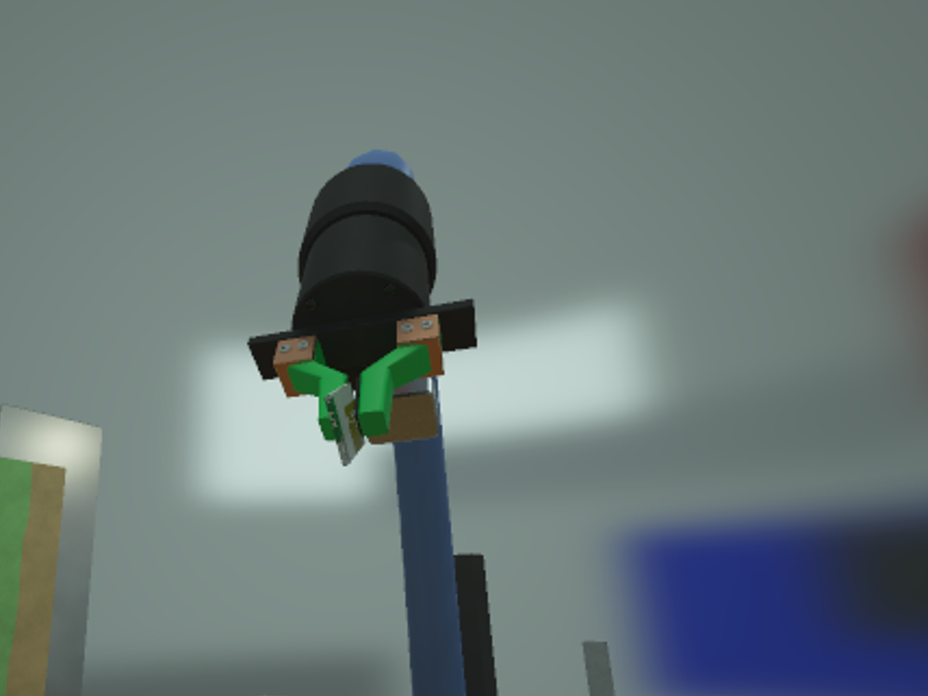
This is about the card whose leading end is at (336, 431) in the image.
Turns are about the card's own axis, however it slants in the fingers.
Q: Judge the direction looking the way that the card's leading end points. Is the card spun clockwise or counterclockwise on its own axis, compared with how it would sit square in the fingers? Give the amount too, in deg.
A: 6° clockwise

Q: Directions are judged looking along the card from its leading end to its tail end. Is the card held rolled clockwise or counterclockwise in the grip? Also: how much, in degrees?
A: 6° counterclockwise

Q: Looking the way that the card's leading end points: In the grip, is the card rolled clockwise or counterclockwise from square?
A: Clockwise
